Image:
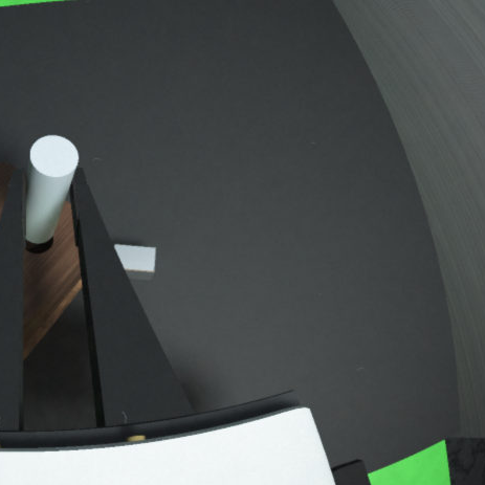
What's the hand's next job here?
Tilt the grasped peg's rear end 6 degrees to the left and 7 degrees away from the viewer, pivoting on its tip. Move the grasped peg 4.0 mm away from the viewer. Then slide it straight in.

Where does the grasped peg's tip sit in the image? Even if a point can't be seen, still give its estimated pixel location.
[37, 227]

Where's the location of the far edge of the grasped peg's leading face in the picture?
[36, 211]

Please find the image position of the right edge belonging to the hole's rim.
[53, 238]

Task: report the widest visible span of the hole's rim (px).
33 px

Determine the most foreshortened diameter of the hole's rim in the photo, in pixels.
29 px

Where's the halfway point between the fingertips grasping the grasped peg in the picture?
[47, 181]

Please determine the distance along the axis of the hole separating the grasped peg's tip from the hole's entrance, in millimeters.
22.0 mm

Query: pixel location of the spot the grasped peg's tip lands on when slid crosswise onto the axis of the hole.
[36, 220]

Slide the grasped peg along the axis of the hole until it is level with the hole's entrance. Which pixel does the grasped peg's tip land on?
[38, 245]
